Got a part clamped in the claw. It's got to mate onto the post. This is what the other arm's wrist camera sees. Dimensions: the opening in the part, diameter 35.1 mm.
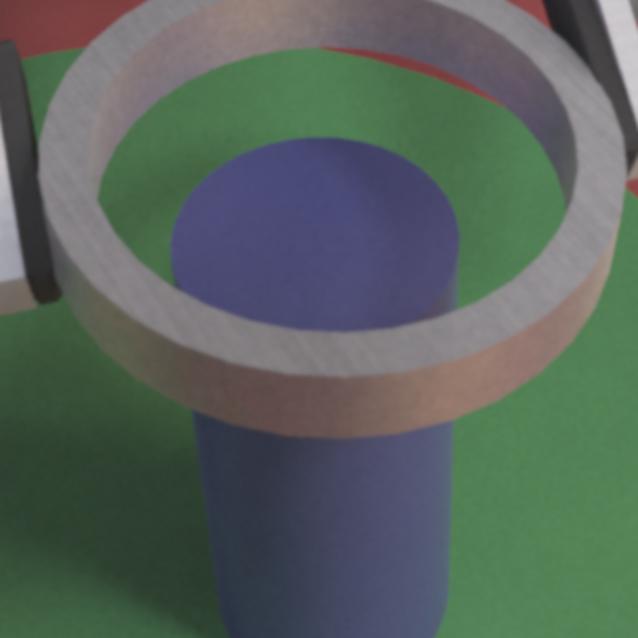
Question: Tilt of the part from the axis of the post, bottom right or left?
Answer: left
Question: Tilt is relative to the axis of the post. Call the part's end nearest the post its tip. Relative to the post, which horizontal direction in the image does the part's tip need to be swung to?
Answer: Right
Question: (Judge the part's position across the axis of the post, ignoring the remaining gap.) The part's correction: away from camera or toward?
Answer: Away from the camera.
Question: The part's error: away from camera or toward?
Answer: Toward the camera.
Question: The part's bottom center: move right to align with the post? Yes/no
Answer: no
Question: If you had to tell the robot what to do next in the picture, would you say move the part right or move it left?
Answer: I'd say move it left.
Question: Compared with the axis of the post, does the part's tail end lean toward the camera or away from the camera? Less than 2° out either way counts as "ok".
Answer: ok
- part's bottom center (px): (332, 203)
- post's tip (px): (315, 237)
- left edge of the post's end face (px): (170, 245)
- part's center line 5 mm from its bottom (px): (334, 156)
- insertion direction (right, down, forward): [0.01, 0.76, 0.64]
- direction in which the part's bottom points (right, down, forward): [-0.05, 0.76, 0.65]
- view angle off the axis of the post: 42°
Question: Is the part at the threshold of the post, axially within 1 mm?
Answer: no
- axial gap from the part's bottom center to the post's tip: 15 mm
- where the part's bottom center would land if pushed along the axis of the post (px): (338, 332)
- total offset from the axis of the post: 11 mm
